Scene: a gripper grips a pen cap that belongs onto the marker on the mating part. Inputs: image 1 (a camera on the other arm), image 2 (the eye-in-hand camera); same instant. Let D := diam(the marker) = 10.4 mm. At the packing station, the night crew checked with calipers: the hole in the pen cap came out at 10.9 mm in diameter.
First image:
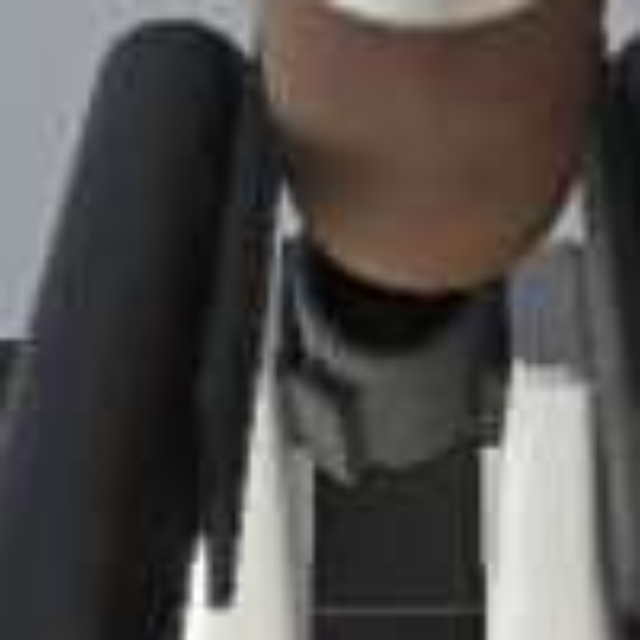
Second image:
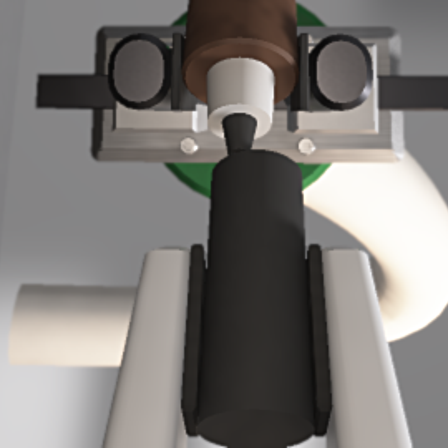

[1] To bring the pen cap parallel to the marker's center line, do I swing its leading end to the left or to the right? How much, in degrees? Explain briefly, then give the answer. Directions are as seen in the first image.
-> Leading end at (390, 259)
30 mm back along its center line: (397, 369)
If it were straight, that would be at (395, 392)
The difference has a component of 1.7 px to the right
At about 13.27 px/mm, that's 1.7 / 13.27 = 0.1 mm
Its back end leans asin(0.1 / 30) = 0° that way
=> 0°

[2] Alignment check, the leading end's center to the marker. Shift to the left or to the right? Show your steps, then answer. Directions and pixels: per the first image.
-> Leading end at (390, 259), marker at (430, 215)
Gap along the axis ≈ 1.9 mm
Pushed straight on, it lands at (389, 249)
Its miss has a component of 40.9 px to the left
Scale that way ≈ 15.73 px/mm
Offset = 40.9 / 15.73 = 2.6 mm
=> right

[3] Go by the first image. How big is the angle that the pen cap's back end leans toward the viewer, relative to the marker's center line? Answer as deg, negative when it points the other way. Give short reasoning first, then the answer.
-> Leading end at (390, 259)
30 mm back along its center line: (397, 369)
If it were straight, that would be at (395, 392)
The difference has a component of 22.7 px away from the viewer
At about 13.9 px/mm, that's 22.7 / 13.9 = 1.6 mm
Its back end leans asin(1.6 / 30) = 3° that way, so its leading end points toward the viewer
=> -3

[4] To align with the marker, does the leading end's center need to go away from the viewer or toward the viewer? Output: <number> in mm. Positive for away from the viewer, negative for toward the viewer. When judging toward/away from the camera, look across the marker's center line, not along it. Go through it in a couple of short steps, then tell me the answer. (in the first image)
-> The first image: leading end at (390, 259), marker at (430, 215)
The second image: leading end at (256, 175), marker at (238, 154)
Let g be the gap along the axis, d the offset away from the first image's camera, and s the offset to the right in the first image
s ≈ -2.6 mm
In the first image it looks 2.6 mm out along the axis: 0.33 g - 0.94 d - 0.03 s = 2.6
In the second image it looks 2.7 mm out along the axis: 0.85 g - 0.53 d = 2.7
Solving: g = 1.9 mm, d = -2.0 mm
=> 2.0

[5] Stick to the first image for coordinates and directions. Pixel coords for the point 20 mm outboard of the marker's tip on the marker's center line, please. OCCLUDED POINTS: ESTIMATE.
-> (429, 313)

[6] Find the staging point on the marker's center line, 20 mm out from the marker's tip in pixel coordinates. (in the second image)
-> (235, 299)

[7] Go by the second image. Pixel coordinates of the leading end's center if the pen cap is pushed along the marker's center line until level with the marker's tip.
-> (256, 163)
